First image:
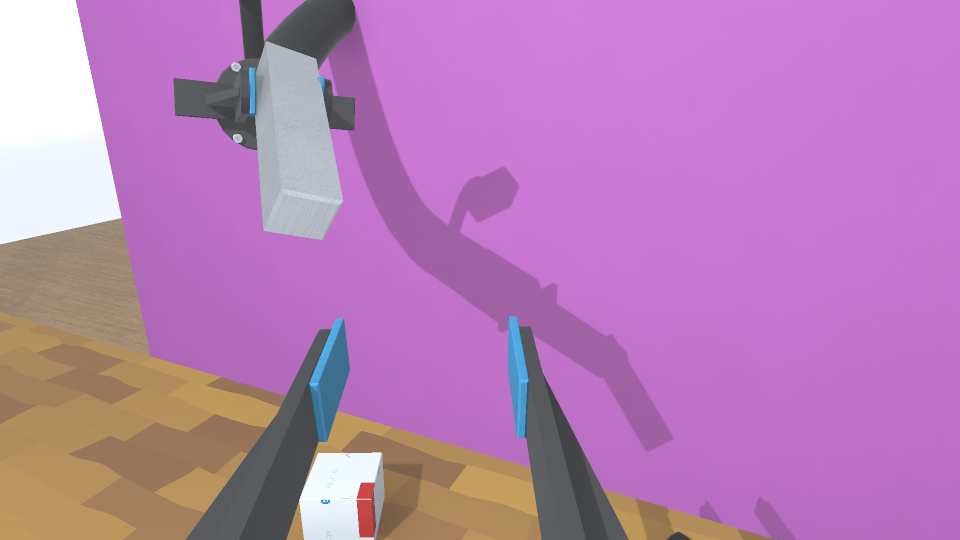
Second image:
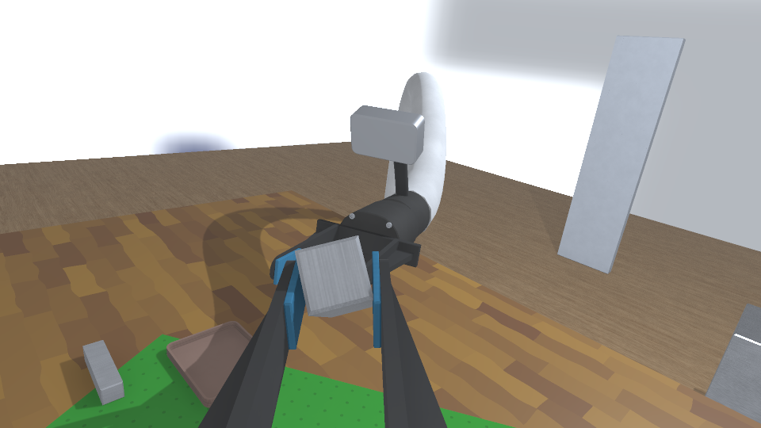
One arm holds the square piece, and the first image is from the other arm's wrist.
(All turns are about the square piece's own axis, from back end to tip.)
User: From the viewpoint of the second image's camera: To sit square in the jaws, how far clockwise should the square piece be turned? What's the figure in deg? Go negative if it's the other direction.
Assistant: 13
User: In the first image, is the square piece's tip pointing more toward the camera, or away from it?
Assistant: Toward
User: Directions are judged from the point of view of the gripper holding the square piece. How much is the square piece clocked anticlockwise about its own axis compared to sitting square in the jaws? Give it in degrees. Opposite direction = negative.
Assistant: 13
